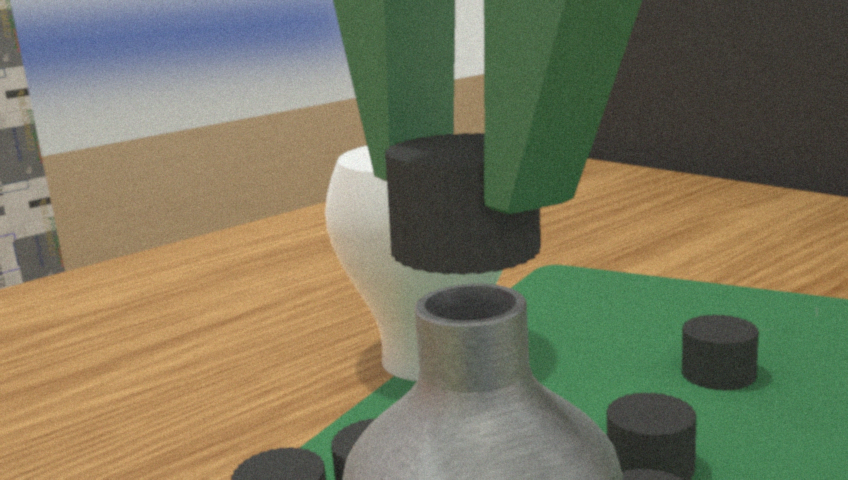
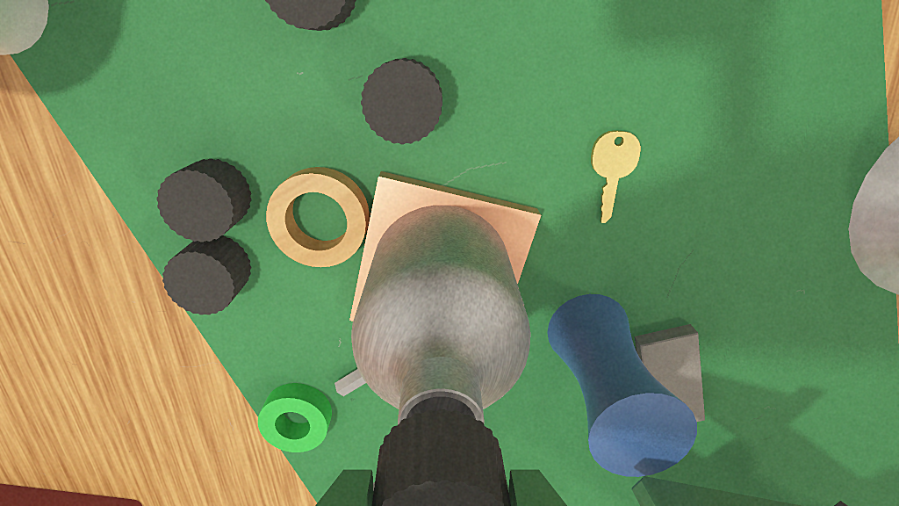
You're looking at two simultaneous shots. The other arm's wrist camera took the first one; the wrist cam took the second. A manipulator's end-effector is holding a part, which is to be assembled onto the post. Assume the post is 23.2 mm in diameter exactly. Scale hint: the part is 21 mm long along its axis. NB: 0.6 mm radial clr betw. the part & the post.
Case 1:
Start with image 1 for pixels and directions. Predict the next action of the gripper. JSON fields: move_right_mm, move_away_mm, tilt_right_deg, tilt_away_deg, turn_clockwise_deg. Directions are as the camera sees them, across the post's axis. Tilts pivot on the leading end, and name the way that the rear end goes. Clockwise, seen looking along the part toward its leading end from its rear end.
{"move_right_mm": 0.3, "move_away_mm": 0.0, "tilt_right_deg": -1, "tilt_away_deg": 0, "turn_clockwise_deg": 0}
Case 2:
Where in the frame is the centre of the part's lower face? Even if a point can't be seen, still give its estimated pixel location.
(465, 249)
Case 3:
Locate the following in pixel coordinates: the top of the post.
(470, 302)
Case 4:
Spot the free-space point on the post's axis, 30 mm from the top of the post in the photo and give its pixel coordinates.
(461, 160)
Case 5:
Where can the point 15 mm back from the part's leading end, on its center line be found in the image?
(463, 177)
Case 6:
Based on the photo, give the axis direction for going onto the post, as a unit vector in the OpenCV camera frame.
[0.07, 0.95, 0.30]
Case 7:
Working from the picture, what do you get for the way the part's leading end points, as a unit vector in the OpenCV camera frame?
[0.05, 0.95, 0.30]
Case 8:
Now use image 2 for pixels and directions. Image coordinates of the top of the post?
(440, 425)
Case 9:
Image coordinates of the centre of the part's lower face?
(440, 459)
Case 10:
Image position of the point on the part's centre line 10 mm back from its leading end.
(440, 492)
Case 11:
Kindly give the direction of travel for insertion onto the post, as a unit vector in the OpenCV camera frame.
[0.00, -0.39, 0.92]
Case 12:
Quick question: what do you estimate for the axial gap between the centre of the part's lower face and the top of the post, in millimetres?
12
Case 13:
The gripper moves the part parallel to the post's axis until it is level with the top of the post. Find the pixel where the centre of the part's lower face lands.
(440, 425)
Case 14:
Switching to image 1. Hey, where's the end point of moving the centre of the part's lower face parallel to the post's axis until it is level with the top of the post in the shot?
(468, 302)
